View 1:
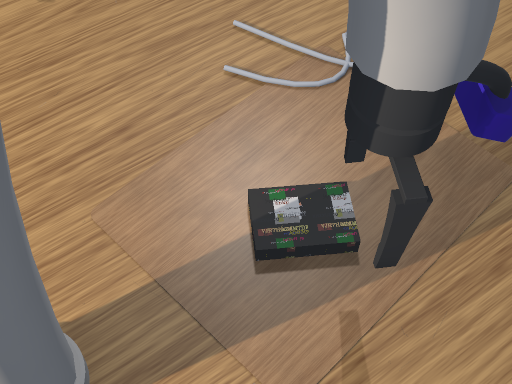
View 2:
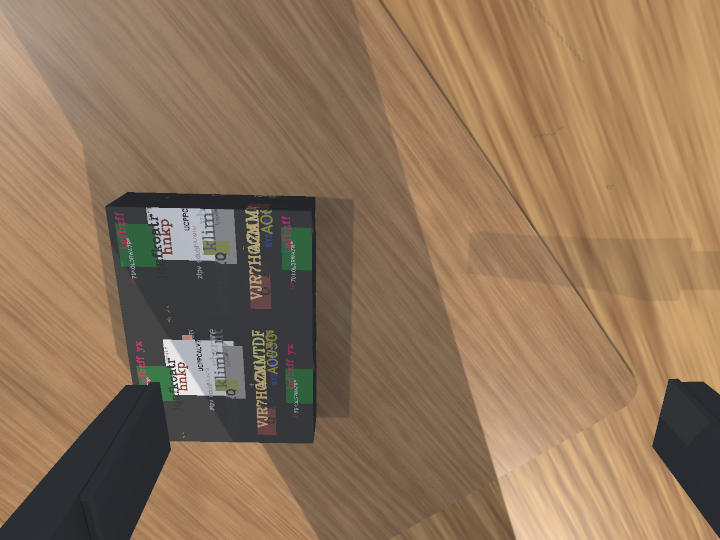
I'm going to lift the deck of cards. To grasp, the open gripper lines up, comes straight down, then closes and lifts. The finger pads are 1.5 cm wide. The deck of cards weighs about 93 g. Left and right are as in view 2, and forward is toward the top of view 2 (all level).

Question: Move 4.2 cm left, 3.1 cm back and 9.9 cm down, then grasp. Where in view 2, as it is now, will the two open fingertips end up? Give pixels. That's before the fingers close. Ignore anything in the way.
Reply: (150, 317) and (395, 316)

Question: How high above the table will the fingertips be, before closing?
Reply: 0.8 cm

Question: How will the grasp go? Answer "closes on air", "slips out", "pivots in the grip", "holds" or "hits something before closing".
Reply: hits something before closing
